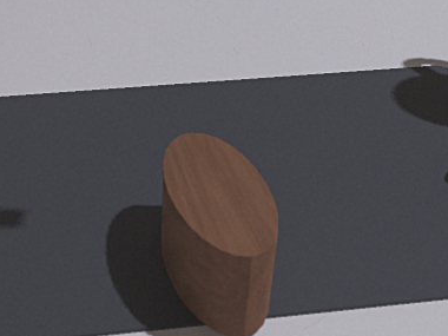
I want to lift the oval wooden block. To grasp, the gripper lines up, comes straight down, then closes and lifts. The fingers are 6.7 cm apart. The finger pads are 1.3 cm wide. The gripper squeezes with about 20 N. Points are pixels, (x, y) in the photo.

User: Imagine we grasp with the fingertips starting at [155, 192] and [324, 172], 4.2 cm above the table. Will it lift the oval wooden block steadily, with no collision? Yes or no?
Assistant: No
